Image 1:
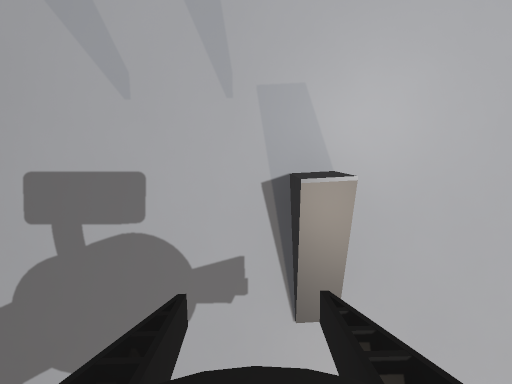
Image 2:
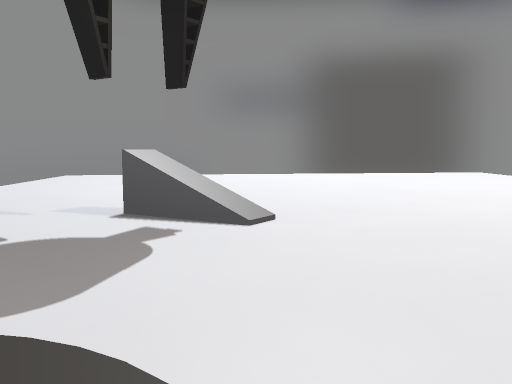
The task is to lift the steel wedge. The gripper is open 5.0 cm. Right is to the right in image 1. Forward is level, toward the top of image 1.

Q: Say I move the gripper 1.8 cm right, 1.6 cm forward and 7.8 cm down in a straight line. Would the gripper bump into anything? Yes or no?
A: Yes
